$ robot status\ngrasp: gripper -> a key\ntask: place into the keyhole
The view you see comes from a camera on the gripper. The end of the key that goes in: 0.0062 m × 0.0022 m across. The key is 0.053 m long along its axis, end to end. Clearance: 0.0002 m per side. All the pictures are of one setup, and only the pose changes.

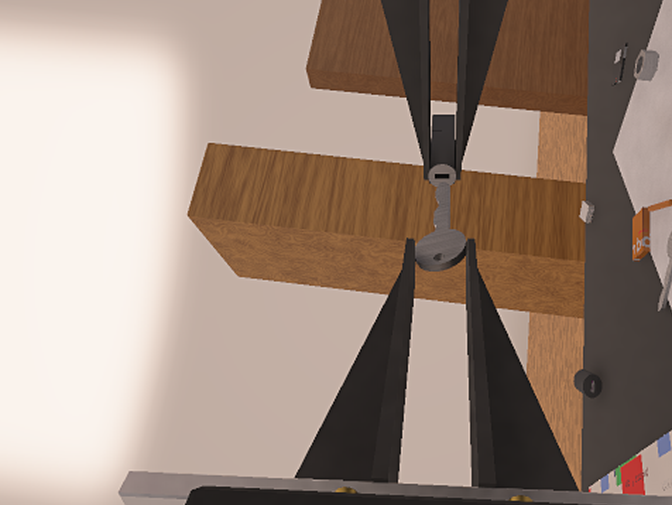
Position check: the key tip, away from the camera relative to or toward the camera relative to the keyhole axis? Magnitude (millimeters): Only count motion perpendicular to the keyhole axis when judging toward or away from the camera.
toward, 3.2 mm

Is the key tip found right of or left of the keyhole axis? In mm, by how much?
right, 0.3 mm

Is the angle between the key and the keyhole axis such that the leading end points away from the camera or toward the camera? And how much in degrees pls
0°
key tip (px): (442, 184)

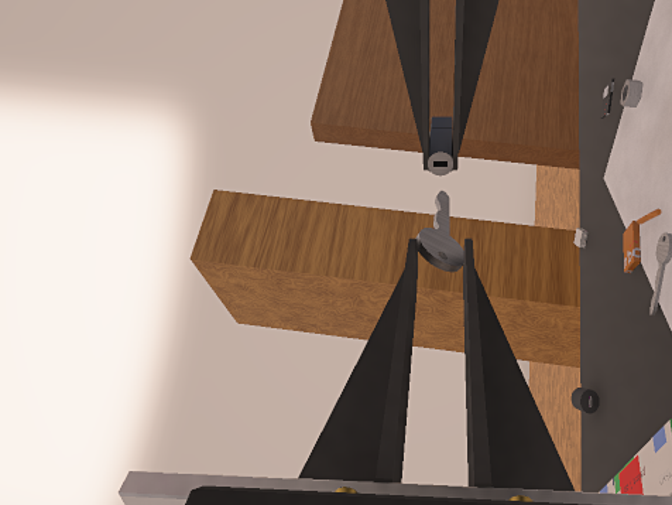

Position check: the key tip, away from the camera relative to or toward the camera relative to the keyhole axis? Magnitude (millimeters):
toward, 1.2 mm

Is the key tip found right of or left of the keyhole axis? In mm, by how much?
right, 1.2 mm

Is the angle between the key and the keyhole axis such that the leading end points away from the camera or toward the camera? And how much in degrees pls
0°
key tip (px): (442, 193)

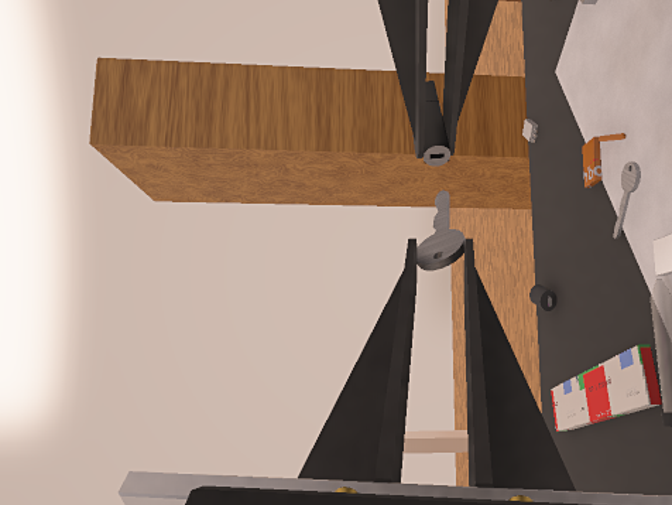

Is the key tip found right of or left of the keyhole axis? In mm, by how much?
left, 1.2 mm

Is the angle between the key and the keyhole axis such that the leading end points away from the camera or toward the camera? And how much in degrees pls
away, 19°
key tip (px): (442, 193)

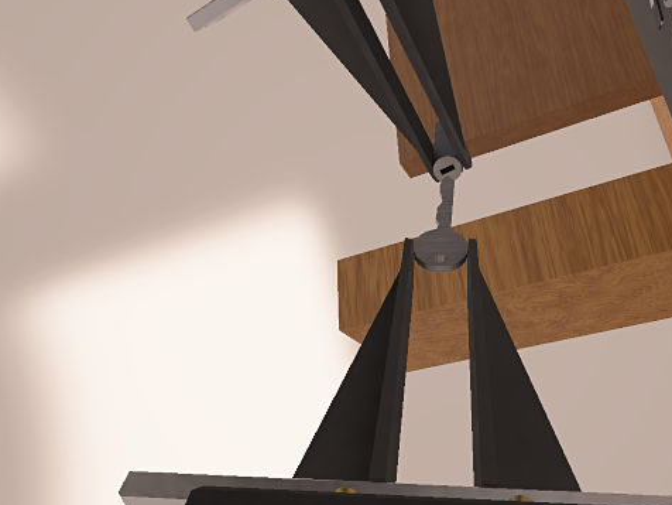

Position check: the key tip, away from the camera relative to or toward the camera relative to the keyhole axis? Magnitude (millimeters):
0.0 mm

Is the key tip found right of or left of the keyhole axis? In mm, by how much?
0.0 mm

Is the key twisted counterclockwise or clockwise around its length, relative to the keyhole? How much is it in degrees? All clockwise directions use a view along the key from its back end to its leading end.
clockwise, 27°

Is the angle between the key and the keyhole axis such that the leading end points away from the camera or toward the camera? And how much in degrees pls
toward, 10°
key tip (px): (447, 178)

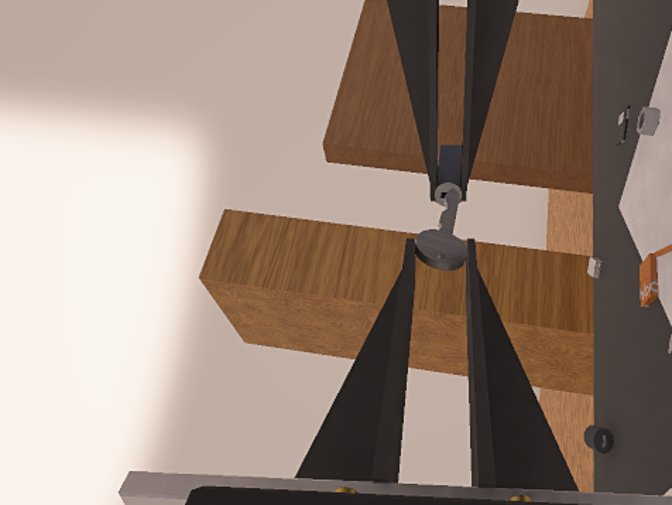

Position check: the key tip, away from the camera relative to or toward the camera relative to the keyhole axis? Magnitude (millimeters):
toward, 7.5 mm

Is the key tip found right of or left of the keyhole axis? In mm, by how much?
right, 2.1 mm

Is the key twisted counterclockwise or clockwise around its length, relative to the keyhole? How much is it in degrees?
clockwise, 16°

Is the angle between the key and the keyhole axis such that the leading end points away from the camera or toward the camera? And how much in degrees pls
toward, 4°
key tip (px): (453, 191)

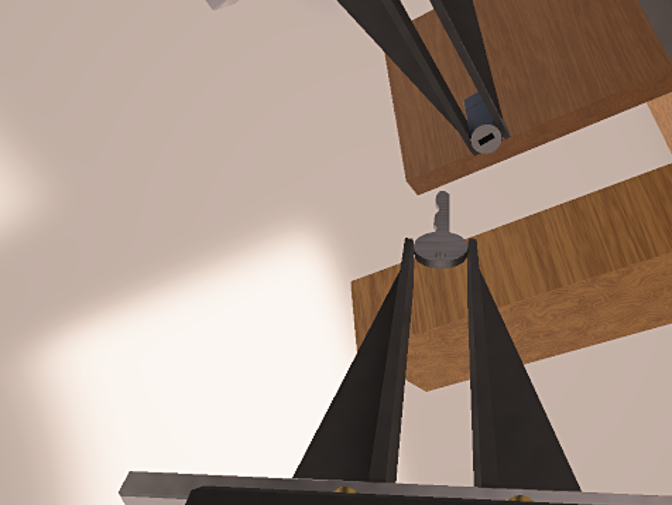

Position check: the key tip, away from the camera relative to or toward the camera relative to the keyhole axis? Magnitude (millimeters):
away, 20.5 mm

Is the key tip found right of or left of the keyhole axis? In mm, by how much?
left, 20.4 mm

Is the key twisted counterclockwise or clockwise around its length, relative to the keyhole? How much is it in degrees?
clockwise, 30°

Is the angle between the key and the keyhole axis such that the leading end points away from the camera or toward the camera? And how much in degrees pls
toward, 2°
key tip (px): (442, 193)

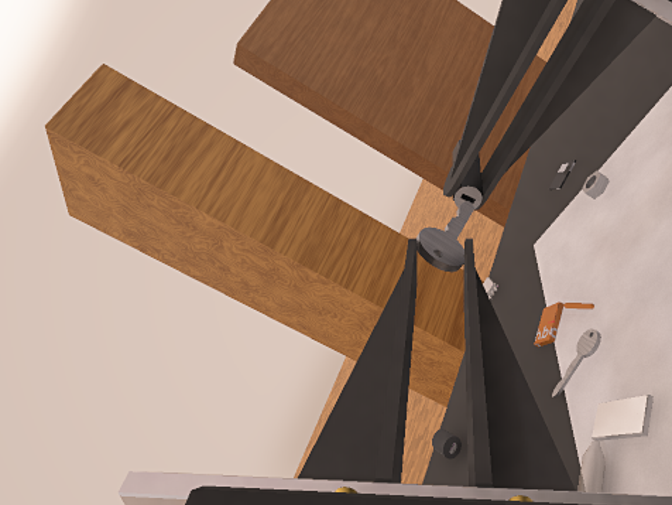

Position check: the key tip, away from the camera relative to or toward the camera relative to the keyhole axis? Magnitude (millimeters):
toward, 1.9 mm

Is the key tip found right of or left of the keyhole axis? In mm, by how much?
right, 0.2 mm

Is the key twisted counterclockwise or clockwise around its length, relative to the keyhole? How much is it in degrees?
clockwise, 2°

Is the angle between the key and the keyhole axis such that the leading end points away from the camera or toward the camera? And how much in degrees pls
away, 7°
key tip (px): (468, 204)

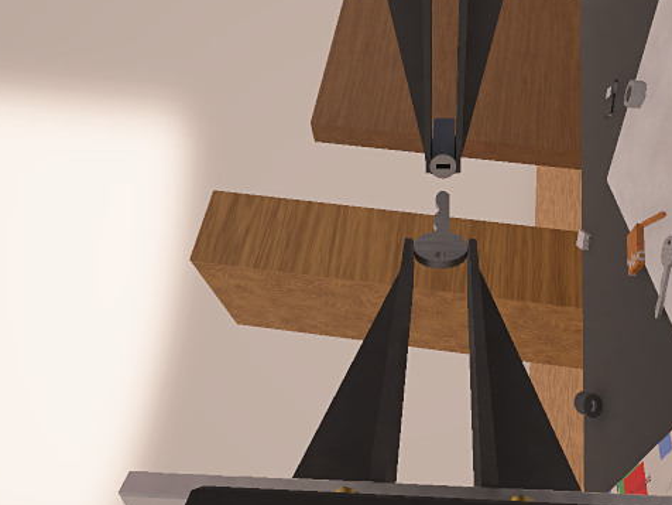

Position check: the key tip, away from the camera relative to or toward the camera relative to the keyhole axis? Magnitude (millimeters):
0.0 mm

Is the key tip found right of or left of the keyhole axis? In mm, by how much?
0.0 mm

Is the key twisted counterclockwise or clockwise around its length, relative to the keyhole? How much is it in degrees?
0°

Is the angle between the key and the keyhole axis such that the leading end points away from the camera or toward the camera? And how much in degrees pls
0°
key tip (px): (442, 193)
